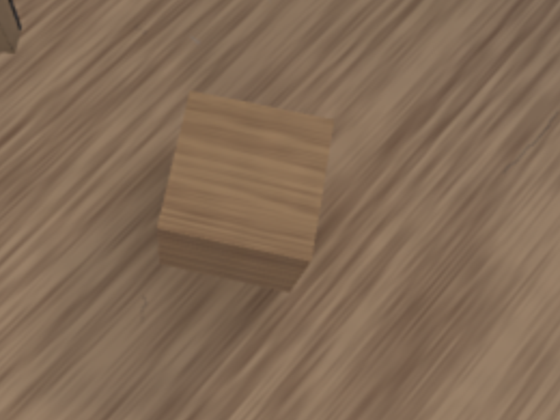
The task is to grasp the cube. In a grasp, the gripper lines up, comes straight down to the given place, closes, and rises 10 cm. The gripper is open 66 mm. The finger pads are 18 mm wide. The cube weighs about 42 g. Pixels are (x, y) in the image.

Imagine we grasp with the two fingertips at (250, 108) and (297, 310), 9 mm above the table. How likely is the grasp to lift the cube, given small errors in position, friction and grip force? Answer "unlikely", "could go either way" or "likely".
likely
